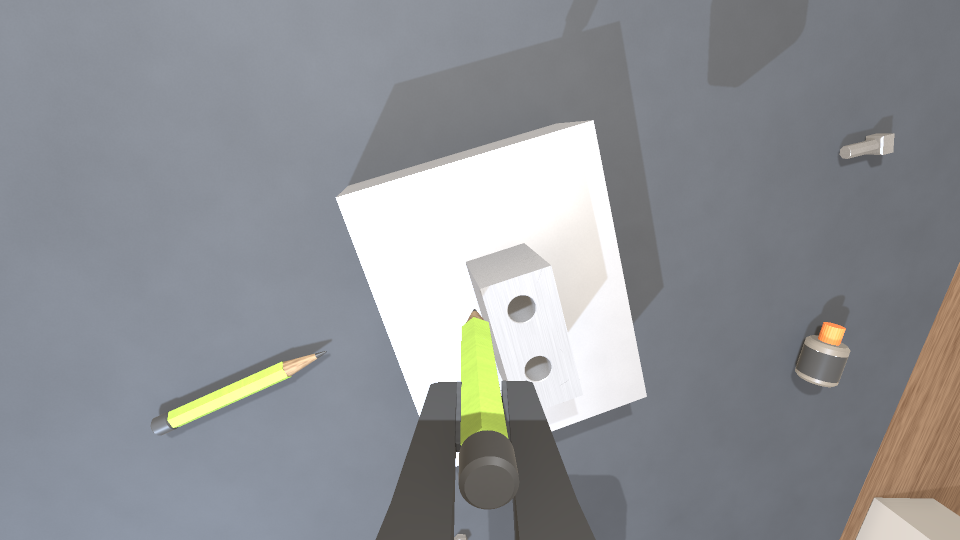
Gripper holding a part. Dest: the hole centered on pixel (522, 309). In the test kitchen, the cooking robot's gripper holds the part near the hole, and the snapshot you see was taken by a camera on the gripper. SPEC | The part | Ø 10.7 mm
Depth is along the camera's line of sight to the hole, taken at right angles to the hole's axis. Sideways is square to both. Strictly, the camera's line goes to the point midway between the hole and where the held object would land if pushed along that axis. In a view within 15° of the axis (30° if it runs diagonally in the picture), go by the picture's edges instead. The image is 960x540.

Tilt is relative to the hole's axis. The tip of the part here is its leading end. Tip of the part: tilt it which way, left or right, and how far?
5.1° to the left
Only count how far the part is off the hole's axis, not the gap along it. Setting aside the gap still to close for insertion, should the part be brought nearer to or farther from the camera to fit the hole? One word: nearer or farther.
farther
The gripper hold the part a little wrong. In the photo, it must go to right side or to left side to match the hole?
Right side
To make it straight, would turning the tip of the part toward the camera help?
Yes
